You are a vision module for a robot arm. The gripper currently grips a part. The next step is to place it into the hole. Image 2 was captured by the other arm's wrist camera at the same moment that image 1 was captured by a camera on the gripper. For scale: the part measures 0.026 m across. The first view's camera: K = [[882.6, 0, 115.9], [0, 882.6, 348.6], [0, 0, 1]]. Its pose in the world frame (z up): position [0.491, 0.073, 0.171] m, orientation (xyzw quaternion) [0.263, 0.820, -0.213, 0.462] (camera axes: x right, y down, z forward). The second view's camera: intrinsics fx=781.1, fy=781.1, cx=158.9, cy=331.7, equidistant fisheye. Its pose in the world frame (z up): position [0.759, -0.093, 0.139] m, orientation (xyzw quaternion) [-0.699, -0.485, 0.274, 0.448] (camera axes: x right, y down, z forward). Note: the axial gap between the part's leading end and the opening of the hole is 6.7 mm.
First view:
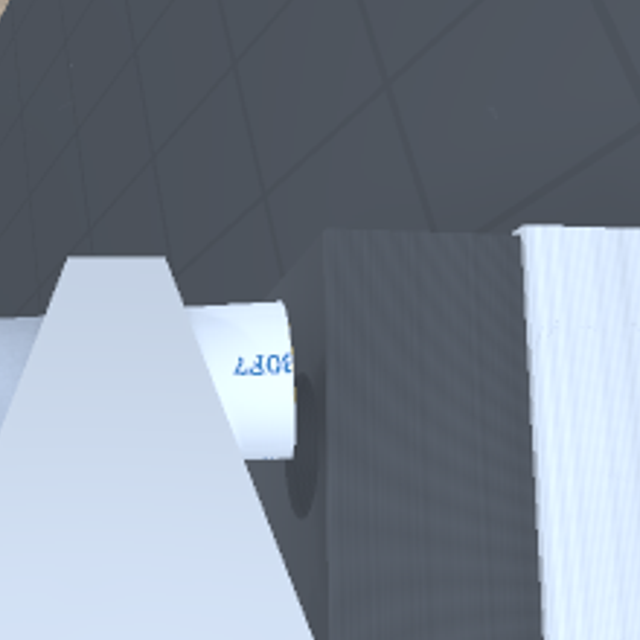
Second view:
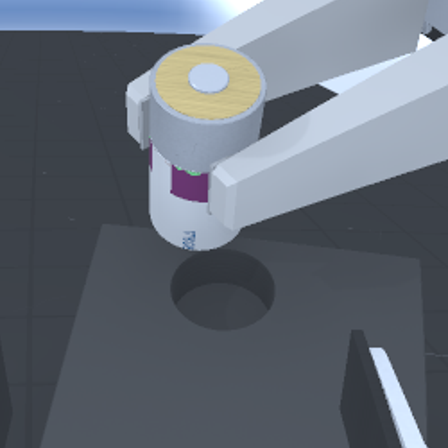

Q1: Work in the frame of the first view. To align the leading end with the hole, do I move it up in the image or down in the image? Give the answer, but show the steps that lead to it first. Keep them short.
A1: Leading end at [288, 379], hole at [300, 445]
Gap along the axis ≈ 6.7 mm
Pushed straight in, it lands at [328, 380]
Its miss has a component of 65.3 px up in the image
Scale that way ≈ 5.68 px/mm
Offset = 65.3 / 5.68 = 11.5 mm
So: down
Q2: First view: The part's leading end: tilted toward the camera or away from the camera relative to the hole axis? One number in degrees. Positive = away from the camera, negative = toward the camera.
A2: -8
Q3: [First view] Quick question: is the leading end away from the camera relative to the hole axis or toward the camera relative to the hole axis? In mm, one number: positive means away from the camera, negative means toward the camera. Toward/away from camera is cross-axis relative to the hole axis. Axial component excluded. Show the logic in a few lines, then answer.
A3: The first view: leading end at [288, 379], hole at [300, 445]
The second view: leading end at [197, 211], hole at [222, 287]
Let g be the gap along the axis, d the offset away from the first view's camera, and s the offset downward in the first view
s ≈ -11.5 mm
In the first view it looks 2.0 mm out along the axis: 0.97 g + 0.23 d + 0.01 s = 2.0
In the second view it looks 20.5 mm out along the axis: 0.63 g - 0.76 d - 0.13 s = 20.5
Solving: g = 6.8 mm, d = -19.4 mm
So: -19.4
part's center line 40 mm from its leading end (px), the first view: [51, 391]
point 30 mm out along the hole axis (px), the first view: [140, 441]
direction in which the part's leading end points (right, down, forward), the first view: [0.99, -0.06, -0.11]
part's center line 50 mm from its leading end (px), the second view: [208, 80]
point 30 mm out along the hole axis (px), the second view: [227, 206]
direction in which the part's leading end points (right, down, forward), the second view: [-0.01, 0.45, 0.89]
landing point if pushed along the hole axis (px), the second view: [197, 228]
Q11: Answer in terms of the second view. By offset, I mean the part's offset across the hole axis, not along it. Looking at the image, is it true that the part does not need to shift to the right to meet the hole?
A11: No
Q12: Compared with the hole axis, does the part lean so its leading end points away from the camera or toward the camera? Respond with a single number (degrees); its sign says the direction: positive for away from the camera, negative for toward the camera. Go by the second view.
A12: 9
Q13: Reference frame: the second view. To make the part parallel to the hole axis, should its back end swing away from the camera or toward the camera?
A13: away
